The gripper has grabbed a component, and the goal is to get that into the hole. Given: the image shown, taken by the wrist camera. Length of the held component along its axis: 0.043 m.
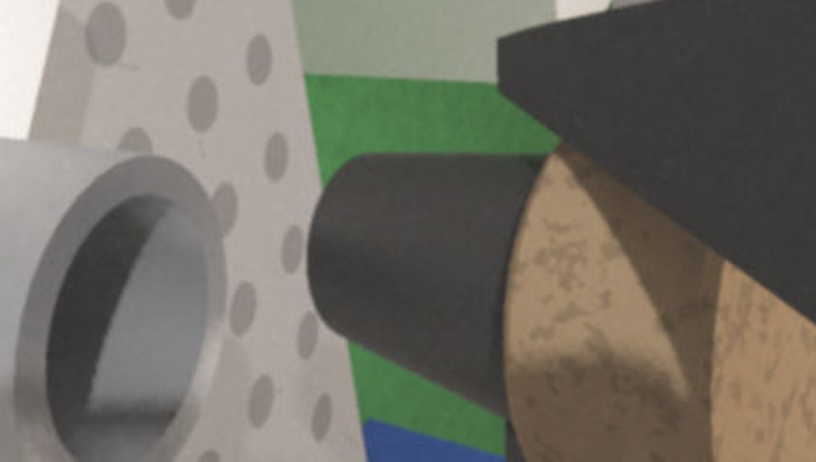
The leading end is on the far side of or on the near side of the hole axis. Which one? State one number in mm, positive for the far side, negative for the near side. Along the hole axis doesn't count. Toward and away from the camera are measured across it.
24.3
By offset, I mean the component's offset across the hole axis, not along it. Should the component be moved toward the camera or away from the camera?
toward the camera
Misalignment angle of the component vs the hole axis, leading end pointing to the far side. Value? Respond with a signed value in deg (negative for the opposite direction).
13
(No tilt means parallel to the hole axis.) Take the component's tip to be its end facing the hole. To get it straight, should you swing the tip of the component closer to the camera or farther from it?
closer
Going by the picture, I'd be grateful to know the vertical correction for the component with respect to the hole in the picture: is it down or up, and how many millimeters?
Down, 14.2 mm
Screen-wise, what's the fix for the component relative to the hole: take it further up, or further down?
Take it further down on the screen.
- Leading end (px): (365, 244)
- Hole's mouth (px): (136, 328)
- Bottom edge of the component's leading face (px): (347, 338)
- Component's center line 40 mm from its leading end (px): (741, 334)
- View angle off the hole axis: 55°
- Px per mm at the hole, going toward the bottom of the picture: 9.9
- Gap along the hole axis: 14.1 mm
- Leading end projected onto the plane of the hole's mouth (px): (264, 227)
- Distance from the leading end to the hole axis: 28.1 mm
